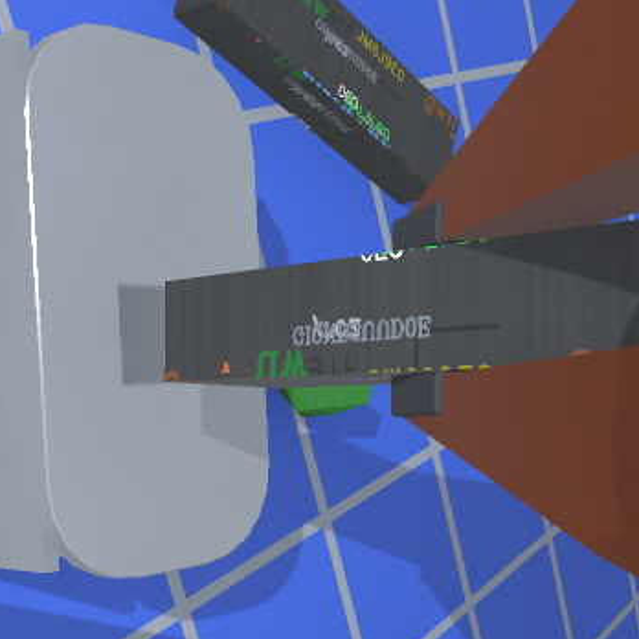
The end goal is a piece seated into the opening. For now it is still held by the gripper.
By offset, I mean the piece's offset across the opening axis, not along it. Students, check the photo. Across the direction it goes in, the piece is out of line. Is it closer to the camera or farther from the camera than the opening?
Closer
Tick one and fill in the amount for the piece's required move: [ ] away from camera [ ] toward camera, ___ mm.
Away from camera, 9.2 mm
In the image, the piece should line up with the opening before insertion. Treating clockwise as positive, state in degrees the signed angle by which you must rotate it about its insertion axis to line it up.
-4.0°
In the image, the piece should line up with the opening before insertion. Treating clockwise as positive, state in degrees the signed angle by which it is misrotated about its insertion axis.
+4.0°
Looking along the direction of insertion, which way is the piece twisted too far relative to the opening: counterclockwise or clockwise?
clockwise
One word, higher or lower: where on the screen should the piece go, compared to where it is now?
higher
